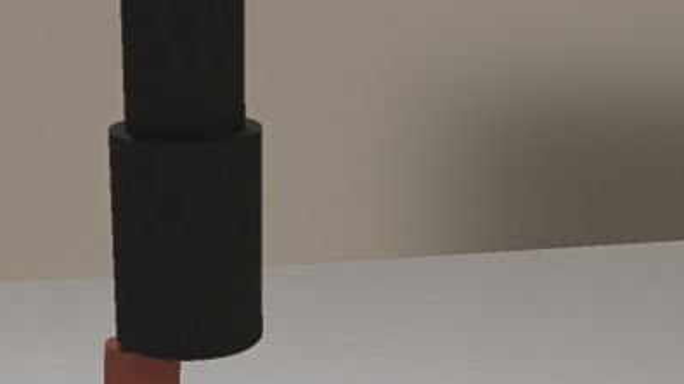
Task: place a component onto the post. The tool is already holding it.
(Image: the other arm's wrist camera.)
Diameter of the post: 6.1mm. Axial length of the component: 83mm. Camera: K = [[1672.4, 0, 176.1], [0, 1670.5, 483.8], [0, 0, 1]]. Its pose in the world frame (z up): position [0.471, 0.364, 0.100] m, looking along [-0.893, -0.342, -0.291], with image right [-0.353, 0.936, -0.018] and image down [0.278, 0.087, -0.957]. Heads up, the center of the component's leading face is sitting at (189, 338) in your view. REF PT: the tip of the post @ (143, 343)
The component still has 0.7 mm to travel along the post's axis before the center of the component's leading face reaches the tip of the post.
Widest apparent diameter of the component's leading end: 146 px
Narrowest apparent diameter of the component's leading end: 47 px
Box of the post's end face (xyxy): [104, 333, 181, 354]
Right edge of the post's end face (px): (181, 345)
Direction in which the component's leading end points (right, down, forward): [0.02, 0.92, 0.40]
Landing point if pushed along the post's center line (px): (189, 346)
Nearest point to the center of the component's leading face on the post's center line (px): (143, 335)
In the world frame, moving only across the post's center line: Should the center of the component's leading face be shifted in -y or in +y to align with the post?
-y
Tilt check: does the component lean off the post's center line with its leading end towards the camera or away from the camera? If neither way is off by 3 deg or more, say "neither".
Away
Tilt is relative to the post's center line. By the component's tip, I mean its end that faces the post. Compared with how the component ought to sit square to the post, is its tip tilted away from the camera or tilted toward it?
Away from the camera
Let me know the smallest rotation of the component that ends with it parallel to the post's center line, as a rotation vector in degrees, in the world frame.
[-2, -5, 0]
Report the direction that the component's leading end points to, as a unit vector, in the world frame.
[-0.11, -0.04, -0.99]
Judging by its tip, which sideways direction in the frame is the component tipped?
Right
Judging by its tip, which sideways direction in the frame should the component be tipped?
Left
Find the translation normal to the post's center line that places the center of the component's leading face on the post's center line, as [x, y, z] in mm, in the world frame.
[1.0, -3.5, 0.2]
